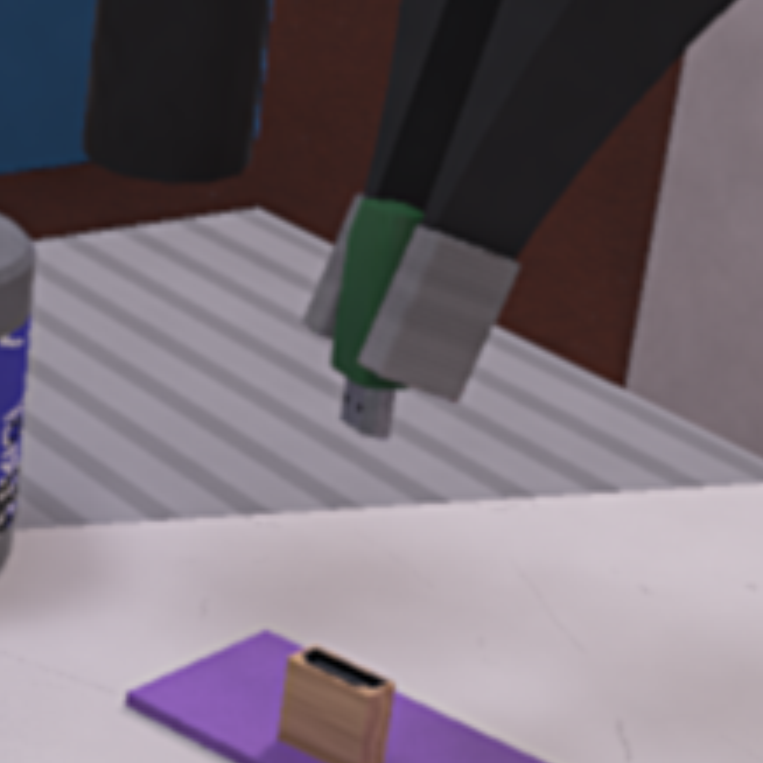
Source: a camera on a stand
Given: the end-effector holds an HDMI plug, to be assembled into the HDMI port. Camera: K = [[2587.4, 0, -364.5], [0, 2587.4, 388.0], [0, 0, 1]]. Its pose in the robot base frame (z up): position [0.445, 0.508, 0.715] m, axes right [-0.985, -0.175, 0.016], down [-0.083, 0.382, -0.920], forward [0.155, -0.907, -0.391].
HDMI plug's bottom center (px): (362, 428)
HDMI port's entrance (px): (341, 669)
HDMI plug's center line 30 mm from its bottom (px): (386, 259)
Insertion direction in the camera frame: [-0.02, 0.92, 0.39]
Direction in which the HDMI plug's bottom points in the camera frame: [-0.07, 0.97, 0.24]
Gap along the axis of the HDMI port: 44.7 mm
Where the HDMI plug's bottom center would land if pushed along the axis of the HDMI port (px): (331, 654)
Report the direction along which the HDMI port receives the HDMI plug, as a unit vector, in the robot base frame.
[0.00, 0.00, -1.00]
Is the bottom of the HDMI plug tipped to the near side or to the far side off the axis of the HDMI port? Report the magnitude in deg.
Near side, 9°
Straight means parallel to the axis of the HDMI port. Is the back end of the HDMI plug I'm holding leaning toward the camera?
No.
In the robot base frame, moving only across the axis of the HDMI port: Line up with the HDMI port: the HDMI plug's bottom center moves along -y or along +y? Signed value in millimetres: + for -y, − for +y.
-5.6
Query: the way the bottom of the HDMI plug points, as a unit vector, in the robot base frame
[0.03, 0.16, -0.99]
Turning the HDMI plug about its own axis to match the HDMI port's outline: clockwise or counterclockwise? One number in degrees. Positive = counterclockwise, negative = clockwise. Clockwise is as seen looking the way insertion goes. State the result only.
35
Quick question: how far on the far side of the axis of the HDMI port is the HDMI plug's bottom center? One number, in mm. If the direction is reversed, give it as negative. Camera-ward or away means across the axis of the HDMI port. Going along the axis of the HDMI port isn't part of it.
5.4
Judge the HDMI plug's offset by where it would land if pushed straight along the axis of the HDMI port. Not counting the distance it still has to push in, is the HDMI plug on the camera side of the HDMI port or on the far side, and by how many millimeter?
On the far side, 5.4 mm.
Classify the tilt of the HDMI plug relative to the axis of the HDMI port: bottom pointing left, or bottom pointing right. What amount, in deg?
0°
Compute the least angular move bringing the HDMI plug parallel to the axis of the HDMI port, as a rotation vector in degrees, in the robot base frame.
[-9, 2, 0]
